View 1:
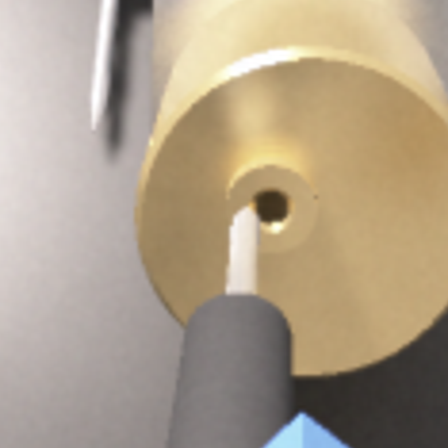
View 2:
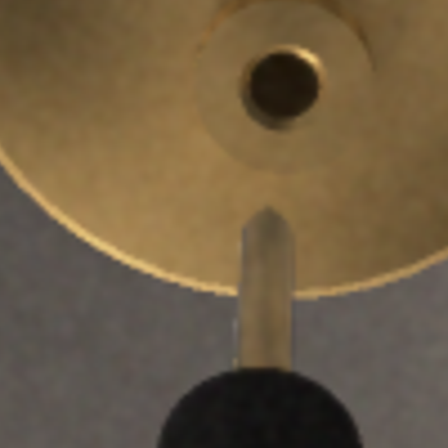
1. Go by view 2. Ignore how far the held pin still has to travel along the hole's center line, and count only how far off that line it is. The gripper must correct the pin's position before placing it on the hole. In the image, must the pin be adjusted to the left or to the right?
To the right
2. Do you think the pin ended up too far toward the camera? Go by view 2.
No
